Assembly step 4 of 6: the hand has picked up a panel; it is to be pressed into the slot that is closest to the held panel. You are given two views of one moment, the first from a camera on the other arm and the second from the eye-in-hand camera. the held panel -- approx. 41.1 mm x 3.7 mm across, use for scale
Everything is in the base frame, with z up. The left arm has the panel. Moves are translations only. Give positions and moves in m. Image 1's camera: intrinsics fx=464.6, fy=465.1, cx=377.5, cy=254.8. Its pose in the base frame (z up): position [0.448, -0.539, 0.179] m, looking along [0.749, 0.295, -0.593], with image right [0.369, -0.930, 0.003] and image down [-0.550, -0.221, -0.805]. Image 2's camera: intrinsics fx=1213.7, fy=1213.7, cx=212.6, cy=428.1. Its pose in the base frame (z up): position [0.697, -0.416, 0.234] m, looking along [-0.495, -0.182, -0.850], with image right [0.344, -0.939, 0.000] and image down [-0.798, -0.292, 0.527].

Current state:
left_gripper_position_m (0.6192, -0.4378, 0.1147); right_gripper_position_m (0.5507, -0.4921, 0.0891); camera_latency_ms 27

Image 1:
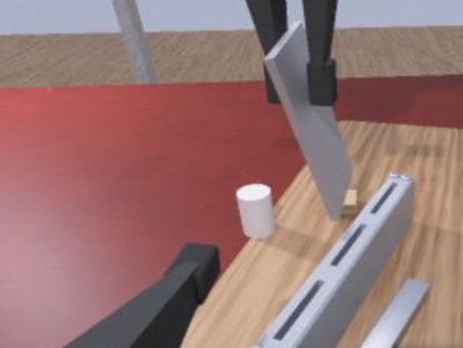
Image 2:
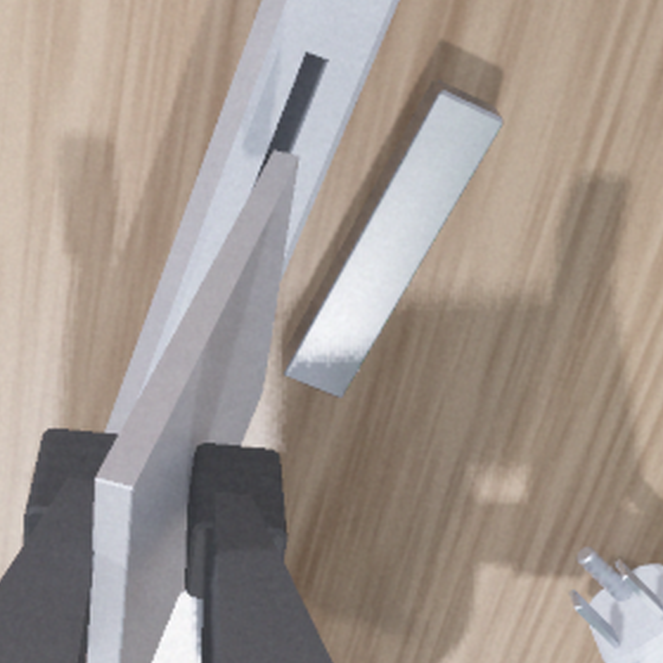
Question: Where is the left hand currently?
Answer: (0.6192, -0.4378, 0.1147)

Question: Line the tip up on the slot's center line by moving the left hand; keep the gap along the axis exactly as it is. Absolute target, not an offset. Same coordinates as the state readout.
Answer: (0.6243, -0.4377, 0.1147)

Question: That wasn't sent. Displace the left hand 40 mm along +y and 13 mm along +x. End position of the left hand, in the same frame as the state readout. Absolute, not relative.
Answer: (0.6322, -0.3978, 0.1147)

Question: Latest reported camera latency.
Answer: 27 ms
